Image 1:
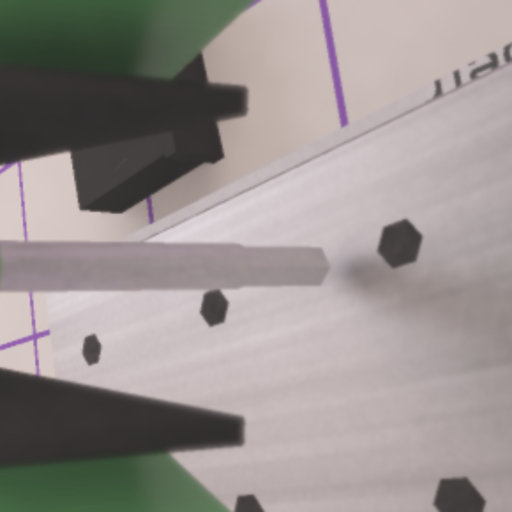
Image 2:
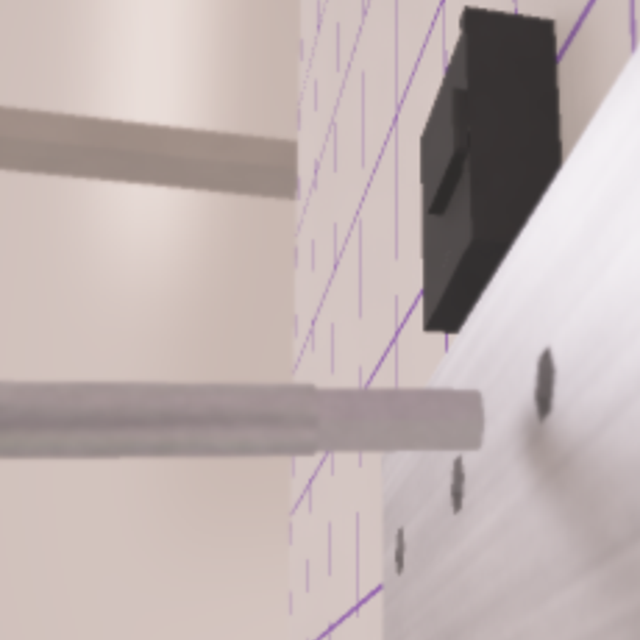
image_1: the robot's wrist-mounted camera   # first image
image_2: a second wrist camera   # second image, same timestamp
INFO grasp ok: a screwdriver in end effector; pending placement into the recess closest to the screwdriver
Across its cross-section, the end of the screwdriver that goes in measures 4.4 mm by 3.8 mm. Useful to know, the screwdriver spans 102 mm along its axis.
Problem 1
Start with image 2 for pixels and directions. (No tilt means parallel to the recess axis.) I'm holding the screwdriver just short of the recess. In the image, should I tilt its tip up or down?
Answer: Down

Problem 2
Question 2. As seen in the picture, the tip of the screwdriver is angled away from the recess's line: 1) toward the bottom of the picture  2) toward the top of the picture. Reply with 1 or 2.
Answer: 2

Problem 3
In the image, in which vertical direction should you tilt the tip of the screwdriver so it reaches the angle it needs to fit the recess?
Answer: Down

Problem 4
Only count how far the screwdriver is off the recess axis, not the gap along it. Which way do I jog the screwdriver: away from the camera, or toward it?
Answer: toward

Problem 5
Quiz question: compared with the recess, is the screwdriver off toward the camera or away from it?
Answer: Away from it

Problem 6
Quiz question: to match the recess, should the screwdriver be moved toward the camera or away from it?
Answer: Toward it

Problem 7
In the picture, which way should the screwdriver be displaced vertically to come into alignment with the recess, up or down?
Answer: Up
